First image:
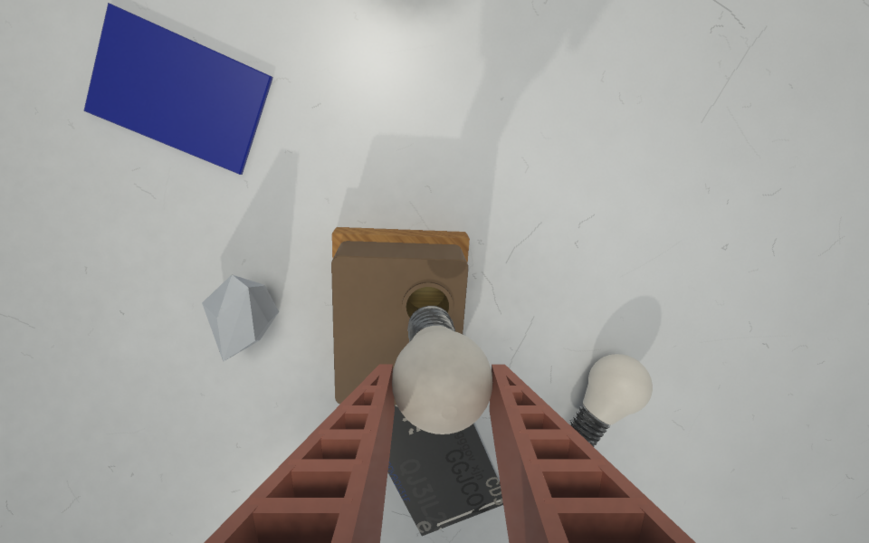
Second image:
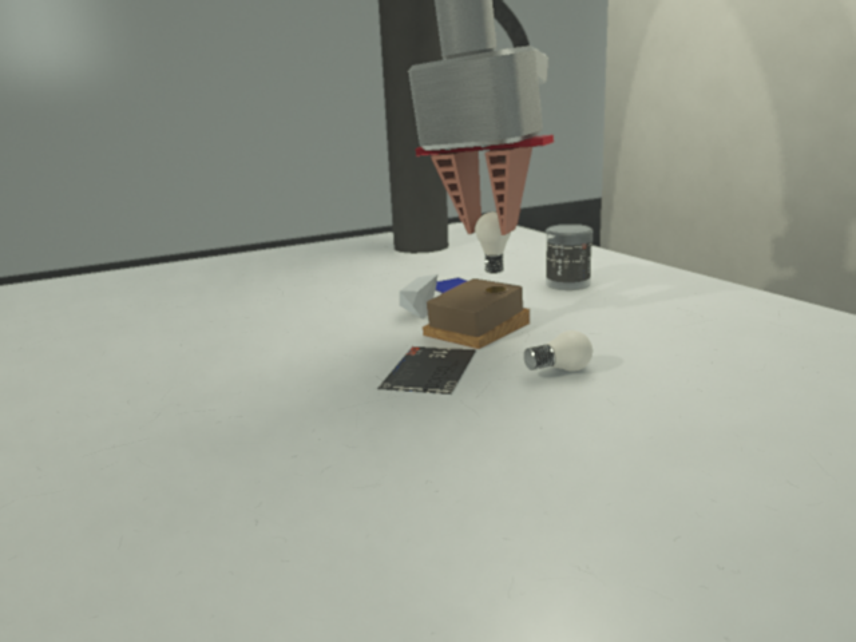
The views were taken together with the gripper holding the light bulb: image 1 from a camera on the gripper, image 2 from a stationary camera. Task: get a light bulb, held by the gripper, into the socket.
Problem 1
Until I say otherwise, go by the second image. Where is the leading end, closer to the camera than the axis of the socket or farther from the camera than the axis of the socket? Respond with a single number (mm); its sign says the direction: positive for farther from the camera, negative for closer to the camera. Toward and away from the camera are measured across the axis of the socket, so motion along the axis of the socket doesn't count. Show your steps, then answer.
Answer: The second image: leading end at (494, 271), socket at (495, 289)
The first image: leading end at (429, 325), socket at (427, 306)
Let g be the gap along the axis, d the offset away from the second image's camera, and s the offset to the right in the second image
s ≈ 0.0 mm
In the second image it looks 15.5 mm out along the axis: 0.94 g + 0.34 d = 15.5
In the first image it looks 6.9 mm out along the axis: 0.42 g - 0.81 d - 0.41 s = 6.9
Solving: g = 16.5 mm, d = 0.0 mm
=> 0.0
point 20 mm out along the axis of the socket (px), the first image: (430, 329)
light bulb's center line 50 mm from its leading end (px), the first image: (449, 411)
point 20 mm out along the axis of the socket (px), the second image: (494, 267)
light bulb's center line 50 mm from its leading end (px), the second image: (492, 213)
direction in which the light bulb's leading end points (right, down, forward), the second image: [0.06, 0.91, 0.40]
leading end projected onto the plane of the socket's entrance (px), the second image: (495, 289)
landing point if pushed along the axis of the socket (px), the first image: (427, 306)

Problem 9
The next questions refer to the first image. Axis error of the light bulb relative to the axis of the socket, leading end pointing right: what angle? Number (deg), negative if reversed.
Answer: -3

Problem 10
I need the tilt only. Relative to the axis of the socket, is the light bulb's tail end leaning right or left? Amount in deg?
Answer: right, 3°
